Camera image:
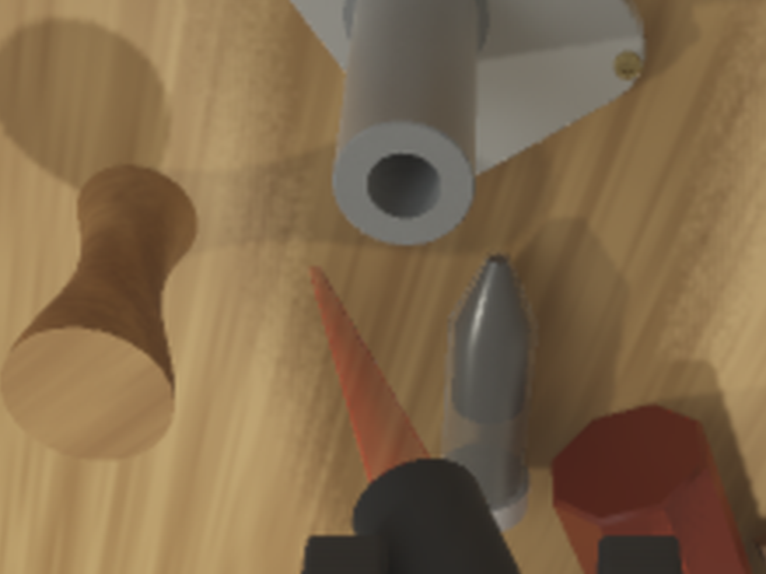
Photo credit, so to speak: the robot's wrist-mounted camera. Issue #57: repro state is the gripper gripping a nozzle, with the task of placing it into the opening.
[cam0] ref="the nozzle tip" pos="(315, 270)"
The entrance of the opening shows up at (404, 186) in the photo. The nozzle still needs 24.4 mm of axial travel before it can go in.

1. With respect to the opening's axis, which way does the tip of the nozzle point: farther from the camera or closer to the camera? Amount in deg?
4° farther

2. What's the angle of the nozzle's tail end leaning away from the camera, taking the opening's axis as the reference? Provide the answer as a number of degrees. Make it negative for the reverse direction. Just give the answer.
-4

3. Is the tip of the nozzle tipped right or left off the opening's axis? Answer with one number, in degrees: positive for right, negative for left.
-17

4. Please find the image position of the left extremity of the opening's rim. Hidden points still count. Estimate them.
(366, 181)

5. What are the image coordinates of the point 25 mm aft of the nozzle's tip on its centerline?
(357, 369)

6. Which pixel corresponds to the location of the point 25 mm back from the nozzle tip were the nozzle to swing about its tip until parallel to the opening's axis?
(300, 378)

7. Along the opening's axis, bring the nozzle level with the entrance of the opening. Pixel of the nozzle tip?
(327, 179)
